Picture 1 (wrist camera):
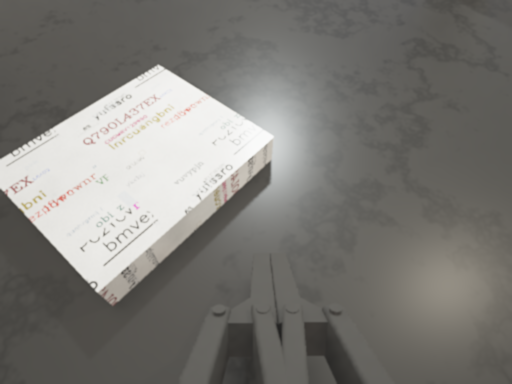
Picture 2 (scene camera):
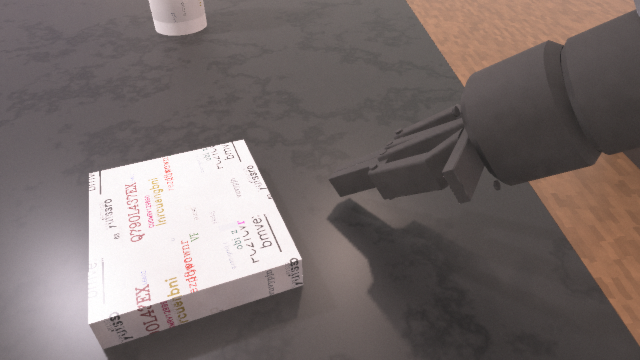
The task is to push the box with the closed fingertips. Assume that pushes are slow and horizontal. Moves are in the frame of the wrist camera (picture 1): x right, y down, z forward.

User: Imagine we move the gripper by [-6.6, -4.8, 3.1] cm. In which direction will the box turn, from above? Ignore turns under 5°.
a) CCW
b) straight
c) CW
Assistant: b

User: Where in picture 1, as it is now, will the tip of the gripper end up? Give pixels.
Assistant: [150, 170]

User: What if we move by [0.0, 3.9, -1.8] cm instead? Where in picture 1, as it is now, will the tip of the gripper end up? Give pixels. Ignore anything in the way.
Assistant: [271, 368]
